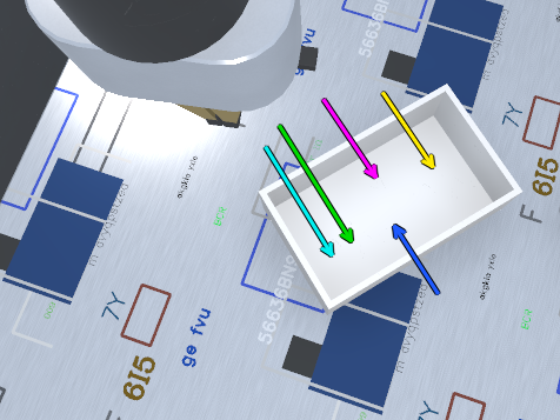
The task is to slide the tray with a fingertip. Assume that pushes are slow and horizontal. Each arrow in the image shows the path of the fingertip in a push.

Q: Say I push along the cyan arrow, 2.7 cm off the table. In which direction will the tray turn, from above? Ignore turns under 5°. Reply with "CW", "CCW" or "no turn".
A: CCW
